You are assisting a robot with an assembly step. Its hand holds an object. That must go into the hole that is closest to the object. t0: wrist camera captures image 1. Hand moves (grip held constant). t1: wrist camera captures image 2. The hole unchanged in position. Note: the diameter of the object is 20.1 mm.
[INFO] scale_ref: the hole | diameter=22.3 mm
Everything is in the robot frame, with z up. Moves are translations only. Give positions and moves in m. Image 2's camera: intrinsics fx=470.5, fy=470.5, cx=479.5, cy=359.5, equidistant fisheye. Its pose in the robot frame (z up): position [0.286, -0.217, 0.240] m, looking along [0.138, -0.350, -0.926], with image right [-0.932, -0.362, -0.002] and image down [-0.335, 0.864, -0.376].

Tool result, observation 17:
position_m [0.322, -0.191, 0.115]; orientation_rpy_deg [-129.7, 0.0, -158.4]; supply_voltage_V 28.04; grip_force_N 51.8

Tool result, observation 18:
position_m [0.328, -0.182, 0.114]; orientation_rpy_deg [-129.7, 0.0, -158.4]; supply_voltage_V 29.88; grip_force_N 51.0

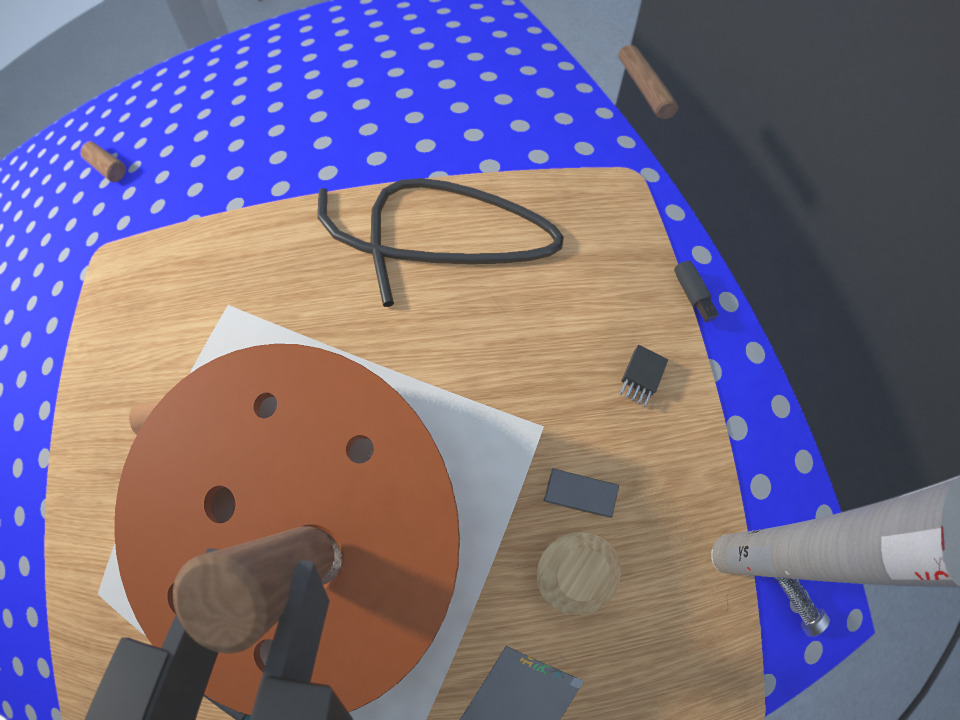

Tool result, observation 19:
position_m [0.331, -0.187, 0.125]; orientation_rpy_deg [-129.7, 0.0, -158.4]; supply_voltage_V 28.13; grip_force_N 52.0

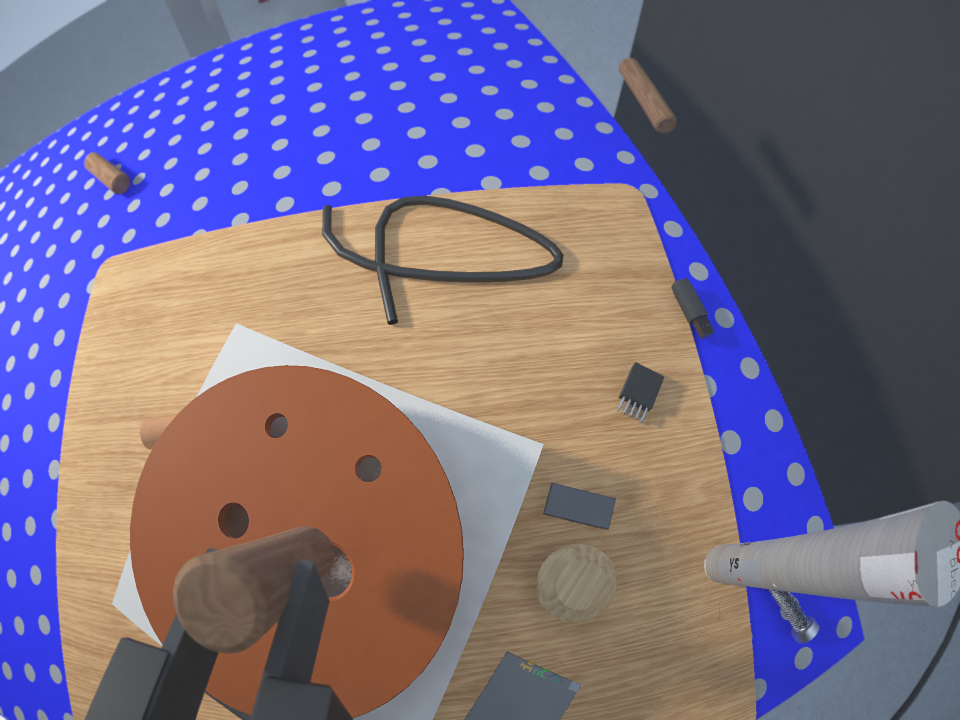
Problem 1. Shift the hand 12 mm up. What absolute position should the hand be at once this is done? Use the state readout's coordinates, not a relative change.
[0.331, -0.187, 0.137]
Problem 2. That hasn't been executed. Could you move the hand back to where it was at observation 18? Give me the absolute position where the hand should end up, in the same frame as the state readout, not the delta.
[0.328, -0.182, 0.114]
